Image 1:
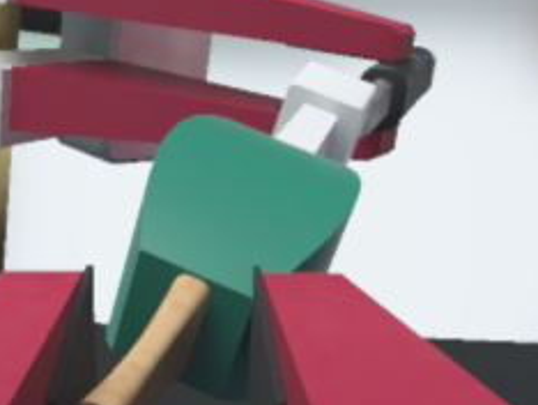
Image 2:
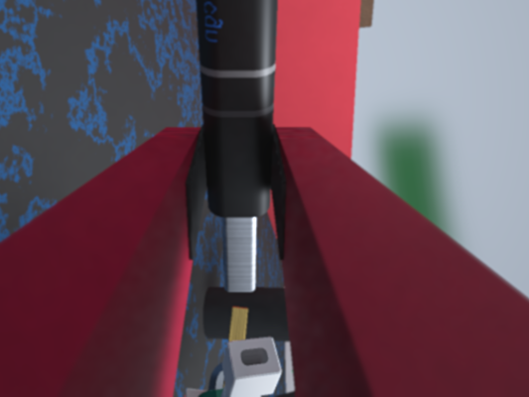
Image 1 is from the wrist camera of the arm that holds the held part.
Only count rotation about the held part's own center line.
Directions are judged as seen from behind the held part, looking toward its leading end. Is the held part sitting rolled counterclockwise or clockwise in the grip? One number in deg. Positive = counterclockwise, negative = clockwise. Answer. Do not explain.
-15
